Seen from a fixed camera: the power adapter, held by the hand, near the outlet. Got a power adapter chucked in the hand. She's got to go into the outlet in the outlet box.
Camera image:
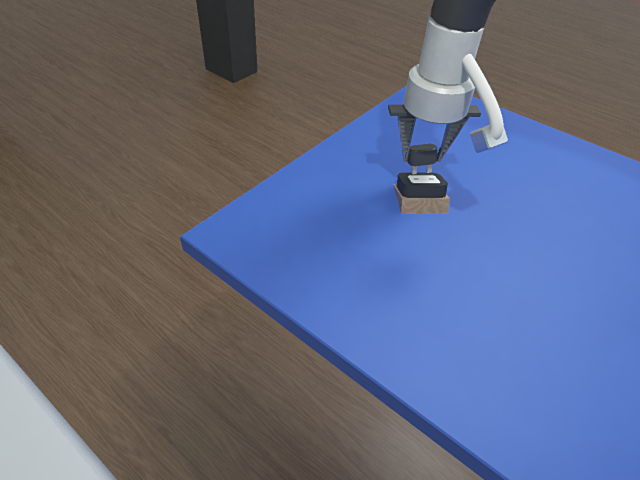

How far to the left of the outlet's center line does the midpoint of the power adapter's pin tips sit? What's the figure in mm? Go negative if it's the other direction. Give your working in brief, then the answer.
Leading end at (421, 173), outlet at (423, 179)
Gap along the axis ≈ 4.6 mm
Pushed straight in, it lands at (421, 176)
Its miss has a component of 2.9 px to the left
Scale that way ≈ 0.71 px/mm
Offset = 2.9 / 0.71 = 4.1 mm
=> 4.1
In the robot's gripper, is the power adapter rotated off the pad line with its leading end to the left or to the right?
Right
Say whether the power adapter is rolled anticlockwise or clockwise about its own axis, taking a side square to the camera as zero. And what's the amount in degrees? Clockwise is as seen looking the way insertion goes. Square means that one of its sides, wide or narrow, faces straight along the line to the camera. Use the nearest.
16 deg anticlockwise
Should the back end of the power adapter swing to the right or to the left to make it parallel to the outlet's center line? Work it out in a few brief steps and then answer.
Leading end at (421, 173)
30 mm back along its center line: (422, 153)
If it were straight, that would be at (424, 152)
The difference has a component of 1.9 px to the left
At about 0.72 px/mm, that's 1.9 / 0.72 = 2.6 mm
Its back end leans asin(2.6 / 30) = 5° that way, so its leading end points to the right
=> Right
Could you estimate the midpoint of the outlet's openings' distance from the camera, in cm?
68.3 cm
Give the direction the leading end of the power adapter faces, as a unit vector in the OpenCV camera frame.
[0.08, 0.85, 0.51]
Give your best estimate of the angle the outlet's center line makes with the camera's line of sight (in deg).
71
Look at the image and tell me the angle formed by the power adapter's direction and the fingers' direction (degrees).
17
